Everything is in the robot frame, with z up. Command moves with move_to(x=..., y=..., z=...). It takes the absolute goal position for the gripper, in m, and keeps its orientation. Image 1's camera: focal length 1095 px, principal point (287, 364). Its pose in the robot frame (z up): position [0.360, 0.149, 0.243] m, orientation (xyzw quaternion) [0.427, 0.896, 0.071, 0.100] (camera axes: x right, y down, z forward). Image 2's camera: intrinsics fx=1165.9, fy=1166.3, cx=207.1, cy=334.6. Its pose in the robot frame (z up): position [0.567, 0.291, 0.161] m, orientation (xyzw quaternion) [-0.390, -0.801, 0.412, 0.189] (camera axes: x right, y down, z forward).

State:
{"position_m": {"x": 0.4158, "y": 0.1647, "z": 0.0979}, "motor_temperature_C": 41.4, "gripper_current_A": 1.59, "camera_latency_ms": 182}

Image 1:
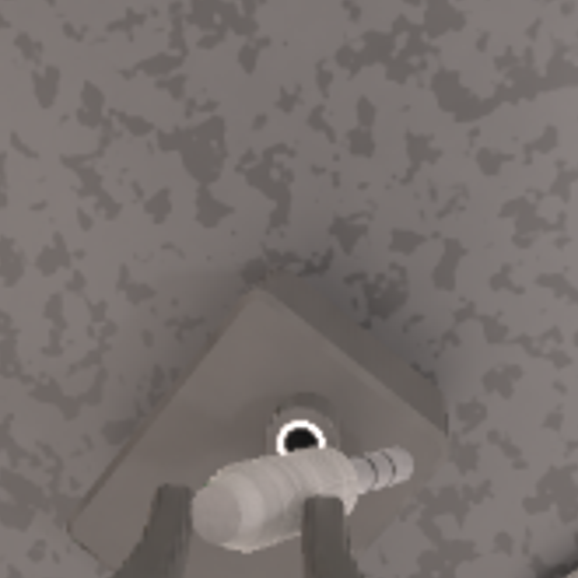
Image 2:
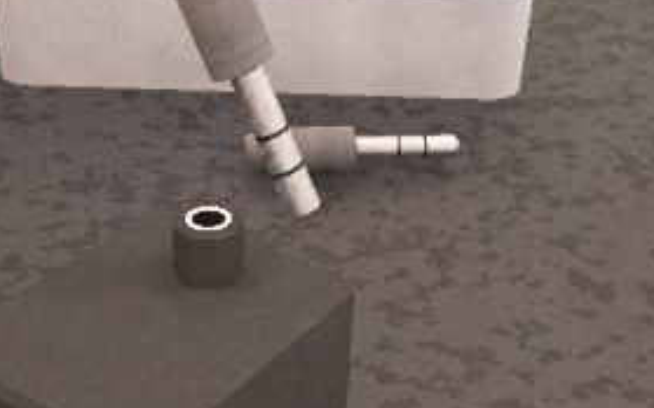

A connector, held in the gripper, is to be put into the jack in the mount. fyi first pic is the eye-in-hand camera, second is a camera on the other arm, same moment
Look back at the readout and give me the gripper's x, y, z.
{"x": 0.4158, "y": 0.1647, "z": 0.0979}
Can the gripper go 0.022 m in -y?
move_to(x=0.4158, y=0.1427, z=0.0979)
